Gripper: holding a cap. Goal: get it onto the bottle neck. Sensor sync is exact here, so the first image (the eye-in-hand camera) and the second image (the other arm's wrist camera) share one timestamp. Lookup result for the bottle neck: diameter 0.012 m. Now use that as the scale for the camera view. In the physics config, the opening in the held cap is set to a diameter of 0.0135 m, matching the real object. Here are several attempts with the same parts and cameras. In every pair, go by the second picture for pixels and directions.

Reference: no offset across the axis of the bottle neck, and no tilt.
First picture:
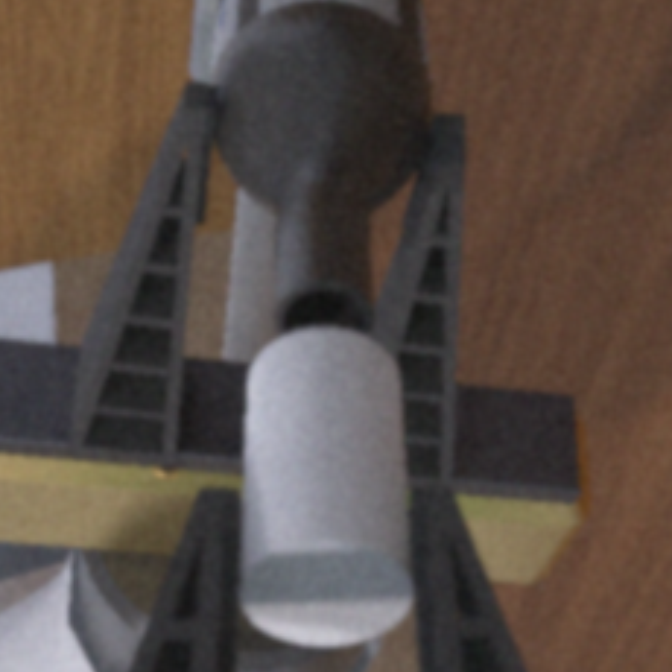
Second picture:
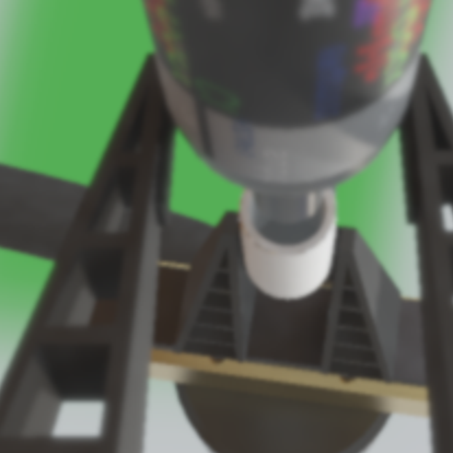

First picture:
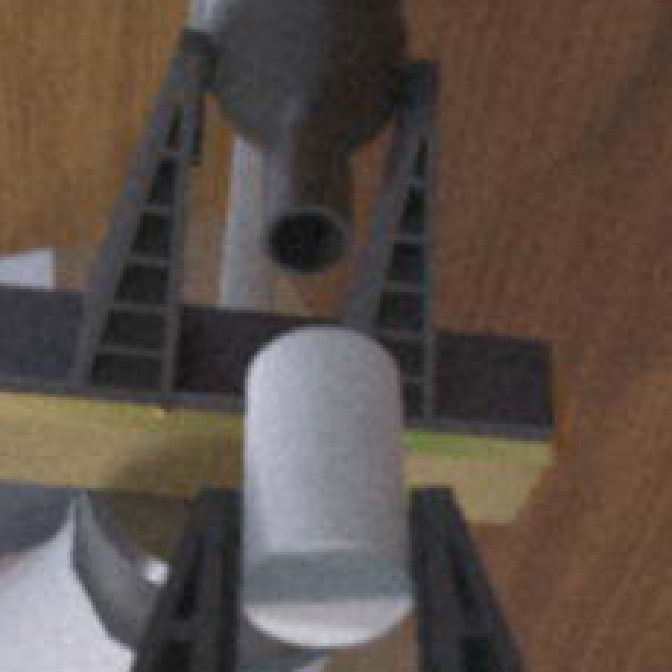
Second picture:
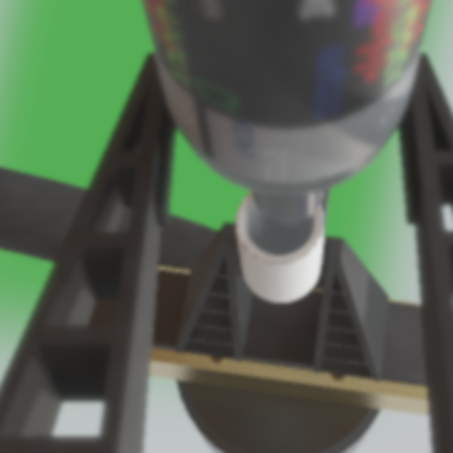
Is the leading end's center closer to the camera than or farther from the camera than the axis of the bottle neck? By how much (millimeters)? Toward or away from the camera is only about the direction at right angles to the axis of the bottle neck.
4 mm farther
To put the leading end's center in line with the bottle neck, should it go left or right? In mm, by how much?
1 mm right
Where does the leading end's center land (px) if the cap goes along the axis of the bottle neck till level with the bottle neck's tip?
(278, 167)

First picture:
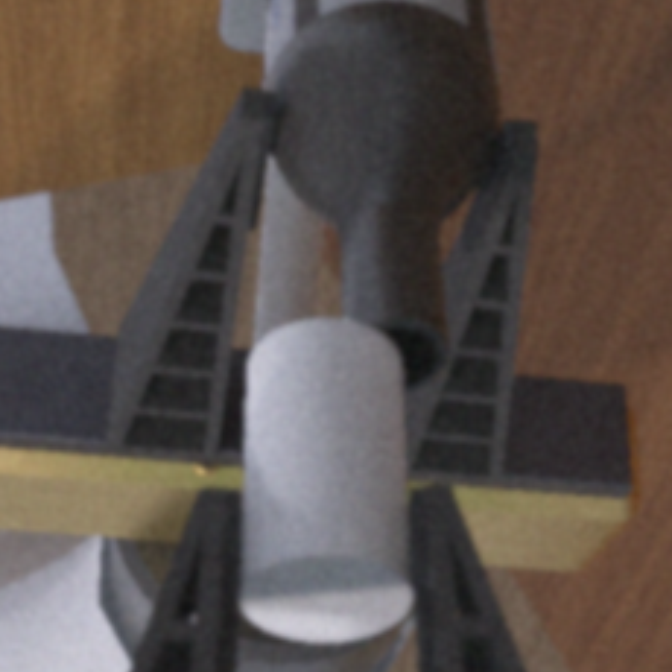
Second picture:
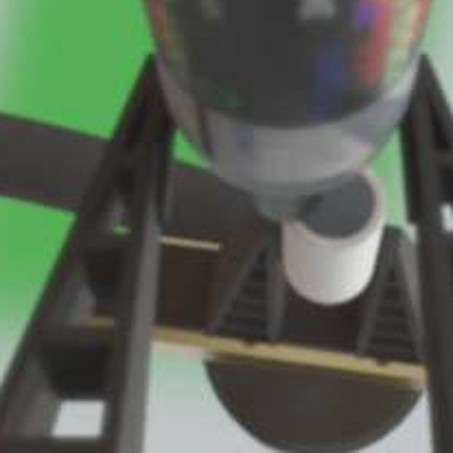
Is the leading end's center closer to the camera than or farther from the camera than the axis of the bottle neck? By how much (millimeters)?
1 mm closer
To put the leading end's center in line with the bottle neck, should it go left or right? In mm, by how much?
8 mm left
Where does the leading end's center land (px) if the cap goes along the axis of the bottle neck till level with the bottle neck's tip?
(335, 199)
